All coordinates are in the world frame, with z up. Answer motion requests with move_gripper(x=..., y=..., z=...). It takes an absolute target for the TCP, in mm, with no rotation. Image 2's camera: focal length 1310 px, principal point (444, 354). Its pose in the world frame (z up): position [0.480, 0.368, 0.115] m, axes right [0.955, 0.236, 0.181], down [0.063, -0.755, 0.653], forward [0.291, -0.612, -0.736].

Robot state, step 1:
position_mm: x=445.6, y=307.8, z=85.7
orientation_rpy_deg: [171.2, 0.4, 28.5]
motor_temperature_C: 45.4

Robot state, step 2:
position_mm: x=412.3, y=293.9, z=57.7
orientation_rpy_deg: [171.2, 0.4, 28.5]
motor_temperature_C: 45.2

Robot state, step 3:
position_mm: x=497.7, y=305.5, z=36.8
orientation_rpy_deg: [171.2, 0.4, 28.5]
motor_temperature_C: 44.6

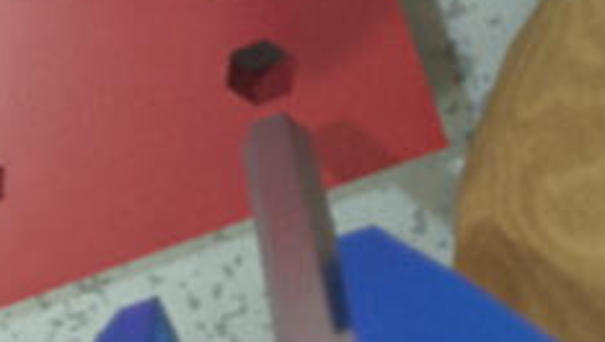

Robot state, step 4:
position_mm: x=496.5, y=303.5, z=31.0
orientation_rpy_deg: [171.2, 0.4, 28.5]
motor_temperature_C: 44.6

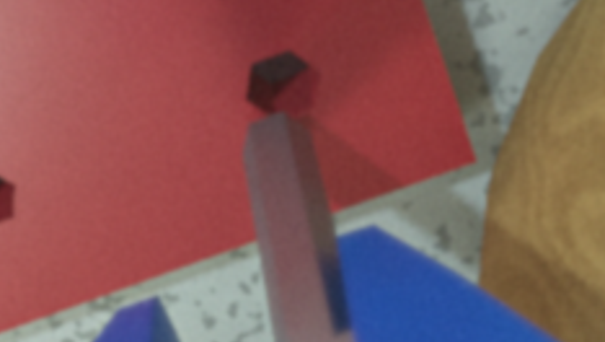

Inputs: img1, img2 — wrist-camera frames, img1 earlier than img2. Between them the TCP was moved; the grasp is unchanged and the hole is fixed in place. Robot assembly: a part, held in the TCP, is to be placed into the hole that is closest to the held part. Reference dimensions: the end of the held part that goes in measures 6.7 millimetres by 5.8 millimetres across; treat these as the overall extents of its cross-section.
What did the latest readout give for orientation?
[171.2, 0.4, 28.5]
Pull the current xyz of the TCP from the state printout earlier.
x=496.5, y=303.5, z=31.0
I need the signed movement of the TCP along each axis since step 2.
x=84.2, y=9.6, z=-26.7
